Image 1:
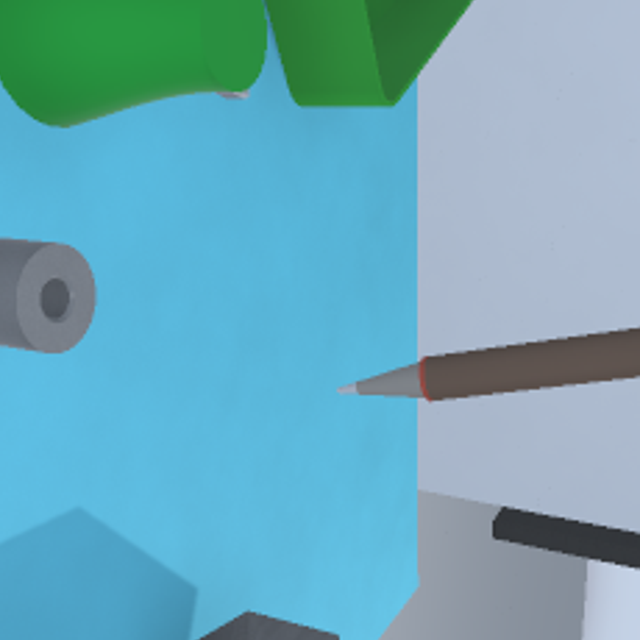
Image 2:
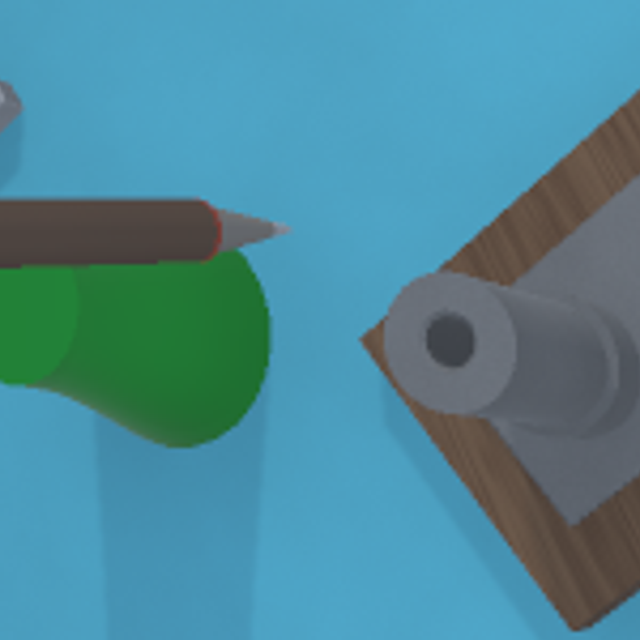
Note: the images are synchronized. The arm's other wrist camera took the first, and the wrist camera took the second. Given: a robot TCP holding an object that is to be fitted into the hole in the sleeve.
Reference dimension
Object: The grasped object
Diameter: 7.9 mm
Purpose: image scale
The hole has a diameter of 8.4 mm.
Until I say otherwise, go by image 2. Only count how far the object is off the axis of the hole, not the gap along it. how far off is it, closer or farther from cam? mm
closer, 3 mm
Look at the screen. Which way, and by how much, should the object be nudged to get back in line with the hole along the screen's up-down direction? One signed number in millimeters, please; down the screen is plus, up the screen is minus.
+11 mm
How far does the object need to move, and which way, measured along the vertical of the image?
11 mm toward the bottom
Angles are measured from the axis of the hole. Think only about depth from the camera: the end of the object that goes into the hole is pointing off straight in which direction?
Toward the camera
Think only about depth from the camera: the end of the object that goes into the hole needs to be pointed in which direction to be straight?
Away from the camera
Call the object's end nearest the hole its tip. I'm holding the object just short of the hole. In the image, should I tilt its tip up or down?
Down
